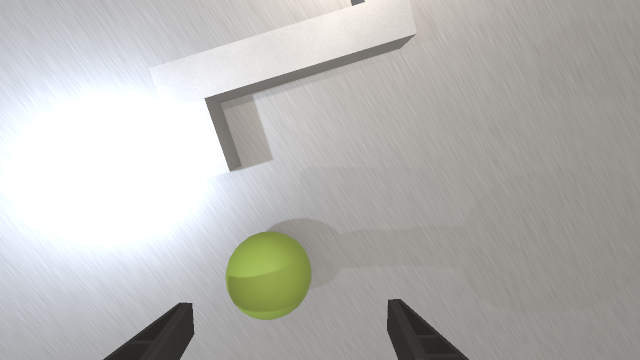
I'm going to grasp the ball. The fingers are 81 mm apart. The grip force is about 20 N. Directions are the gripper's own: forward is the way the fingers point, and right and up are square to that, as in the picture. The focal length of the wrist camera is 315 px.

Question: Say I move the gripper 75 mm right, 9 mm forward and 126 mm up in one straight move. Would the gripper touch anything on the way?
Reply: No

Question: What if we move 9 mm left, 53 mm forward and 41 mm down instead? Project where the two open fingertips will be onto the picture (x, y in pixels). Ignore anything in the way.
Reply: (214, 329) and (348, 326)

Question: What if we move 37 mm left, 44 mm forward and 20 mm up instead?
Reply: (150, 237) and (301, 236)

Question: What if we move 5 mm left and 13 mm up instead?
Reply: (178, 289) and (375, 286)
